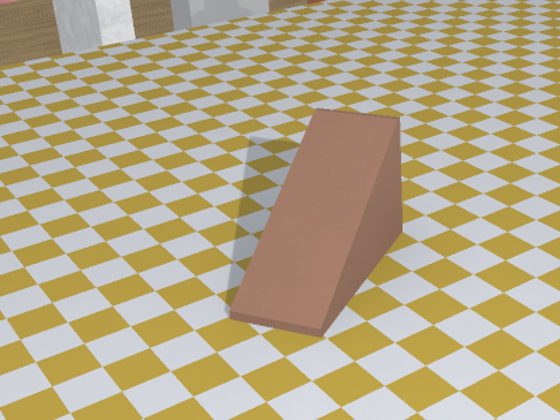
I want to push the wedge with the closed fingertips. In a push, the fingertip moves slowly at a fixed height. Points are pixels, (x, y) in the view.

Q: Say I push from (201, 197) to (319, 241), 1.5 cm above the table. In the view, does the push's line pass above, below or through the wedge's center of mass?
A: Below it

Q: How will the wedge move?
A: It slides, and turns counterclockwise by about 40° (seen from above).
